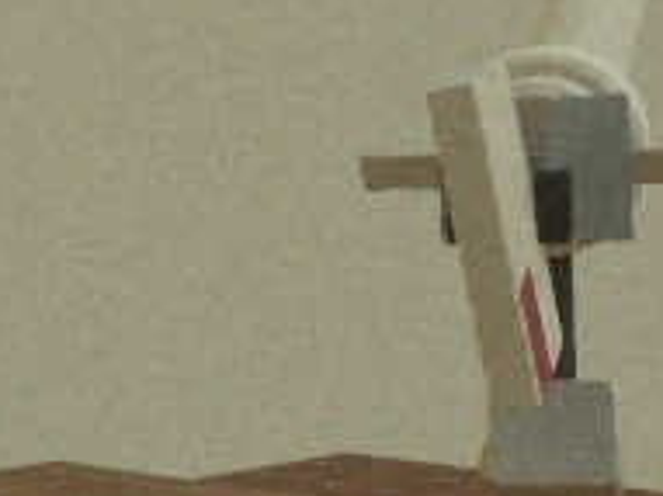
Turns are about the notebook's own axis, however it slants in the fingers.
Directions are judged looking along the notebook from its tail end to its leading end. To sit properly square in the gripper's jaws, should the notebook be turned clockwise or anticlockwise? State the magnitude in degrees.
9 degrees anticlockwise
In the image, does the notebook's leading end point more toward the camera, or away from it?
toward
